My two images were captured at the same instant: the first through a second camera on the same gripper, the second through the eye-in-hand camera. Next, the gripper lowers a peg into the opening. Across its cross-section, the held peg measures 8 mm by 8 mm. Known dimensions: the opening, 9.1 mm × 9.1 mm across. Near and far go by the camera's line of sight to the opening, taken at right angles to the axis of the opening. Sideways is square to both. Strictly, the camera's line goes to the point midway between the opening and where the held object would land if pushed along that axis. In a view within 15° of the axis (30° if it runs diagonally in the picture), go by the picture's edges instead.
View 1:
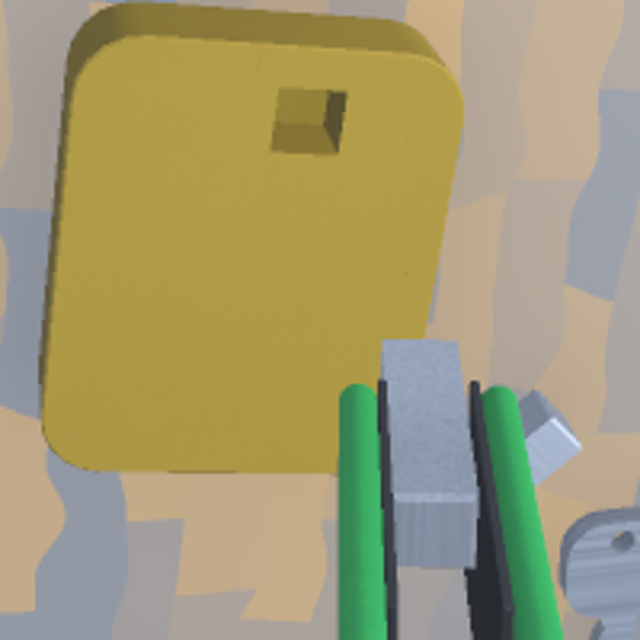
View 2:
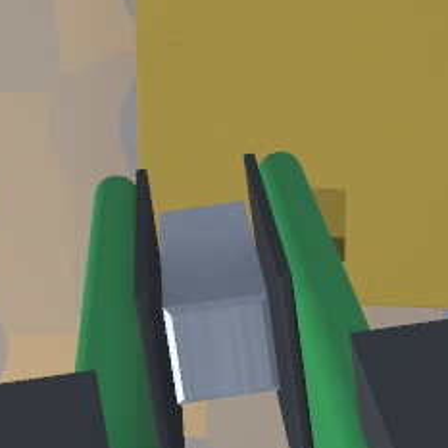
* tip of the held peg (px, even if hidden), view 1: (418, 369)
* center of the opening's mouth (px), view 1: (308, 121)
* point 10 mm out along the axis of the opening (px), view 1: (323, 153)
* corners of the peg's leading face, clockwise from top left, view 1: (386, 341), (451, 342), (449, 398), (385, 397)
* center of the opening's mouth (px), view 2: (307, 224)
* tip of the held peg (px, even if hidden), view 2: (207, 245)
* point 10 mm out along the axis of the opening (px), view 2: (300, 248)
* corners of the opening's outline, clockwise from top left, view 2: (270, 186), (346, 189), (344, 261), (270, 258)
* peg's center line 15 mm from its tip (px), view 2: (214, 296)
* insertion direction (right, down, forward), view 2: [0.16, -0.29, 0.94]
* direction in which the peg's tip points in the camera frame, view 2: [-0.04, -0.29, 0.96]
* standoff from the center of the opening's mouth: 43 mm
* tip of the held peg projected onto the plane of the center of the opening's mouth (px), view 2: (262, 142)
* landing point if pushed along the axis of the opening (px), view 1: (340, 194)

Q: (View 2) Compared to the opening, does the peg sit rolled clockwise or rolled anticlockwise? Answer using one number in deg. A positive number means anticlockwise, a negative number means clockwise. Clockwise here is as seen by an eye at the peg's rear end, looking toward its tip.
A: +7

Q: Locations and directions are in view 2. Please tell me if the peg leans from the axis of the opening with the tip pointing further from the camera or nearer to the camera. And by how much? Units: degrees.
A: 4 degrees further

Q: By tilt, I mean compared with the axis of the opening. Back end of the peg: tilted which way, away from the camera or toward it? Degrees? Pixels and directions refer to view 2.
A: Toward the camera, 4°

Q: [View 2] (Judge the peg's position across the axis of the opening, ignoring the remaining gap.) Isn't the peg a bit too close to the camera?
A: Yes

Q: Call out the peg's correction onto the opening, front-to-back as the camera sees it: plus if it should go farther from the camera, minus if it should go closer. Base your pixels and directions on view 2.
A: +7 mm

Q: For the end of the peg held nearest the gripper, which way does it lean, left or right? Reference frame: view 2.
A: right

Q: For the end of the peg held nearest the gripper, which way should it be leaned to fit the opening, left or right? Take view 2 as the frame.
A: left

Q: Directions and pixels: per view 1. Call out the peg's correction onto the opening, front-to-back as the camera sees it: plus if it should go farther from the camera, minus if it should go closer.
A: -12 mm

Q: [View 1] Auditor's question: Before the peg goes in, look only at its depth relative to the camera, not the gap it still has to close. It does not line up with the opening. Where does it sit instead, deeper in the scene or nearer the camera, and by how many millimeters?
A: Deeper in the scene, 12 mm
